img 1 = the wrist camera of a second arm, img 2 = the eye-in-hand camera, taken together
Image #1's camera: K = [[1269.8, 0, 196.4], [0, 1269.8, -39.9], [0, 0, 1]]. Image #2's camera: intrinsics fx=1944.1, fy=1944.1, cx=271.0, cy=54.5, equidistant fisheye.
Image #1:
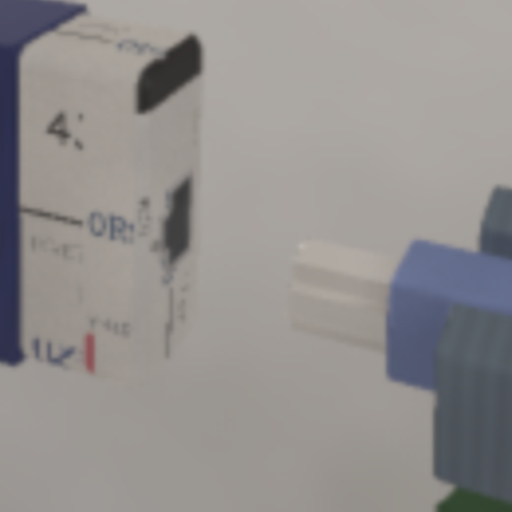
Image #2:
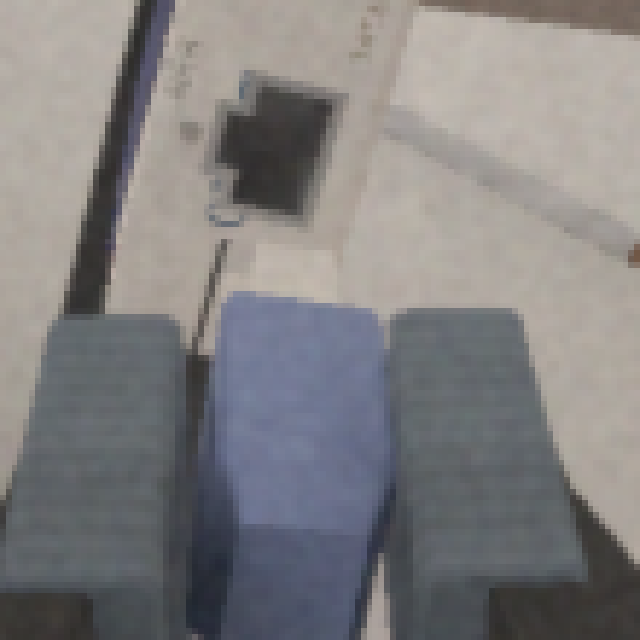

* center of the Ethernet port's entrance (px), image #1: [179, 220]
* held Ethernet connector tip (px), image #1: [299, 283]
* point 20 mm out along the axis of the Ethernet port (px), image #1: [306, 250]
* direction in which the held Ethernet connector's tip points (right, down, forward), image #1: [-0.91, -0.13, 0.39]
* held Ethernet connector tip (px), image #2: [285, 307]
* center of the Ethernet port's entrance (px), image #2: [280, 152]
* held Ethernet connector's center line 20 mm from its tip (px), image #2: [287, 423]
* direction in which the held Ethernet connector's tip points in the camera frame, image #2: [0.00, -0.33, 0.95]
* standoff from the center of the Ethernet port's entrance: 18.6 mm
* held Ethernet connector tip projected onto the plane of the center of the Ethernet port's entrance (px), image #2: [283, 219]
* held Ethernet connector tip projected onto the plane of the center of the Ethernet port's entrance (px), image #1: [184, 254]
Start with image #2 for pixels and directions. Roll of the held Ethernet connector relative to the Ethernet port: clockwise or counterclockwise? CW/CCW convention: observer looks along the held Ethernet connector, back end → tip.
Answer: counterclockwise
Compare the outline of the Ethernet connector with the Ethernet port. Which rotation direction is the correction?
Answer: Clockwise
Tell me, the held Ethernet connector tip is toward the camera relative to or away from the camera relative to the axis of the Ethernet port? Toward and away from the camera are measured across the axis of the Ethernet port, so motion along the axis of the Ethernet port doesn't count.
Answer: away
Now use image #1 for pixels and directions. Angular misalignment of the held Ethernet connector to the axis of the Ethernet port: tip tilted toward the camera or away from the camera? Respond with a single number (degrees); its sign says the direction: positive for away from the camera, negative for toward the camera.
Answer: 0
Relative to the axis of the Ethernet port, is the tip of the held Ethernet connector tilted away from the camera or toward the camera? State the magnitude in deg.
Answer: 0 degrees
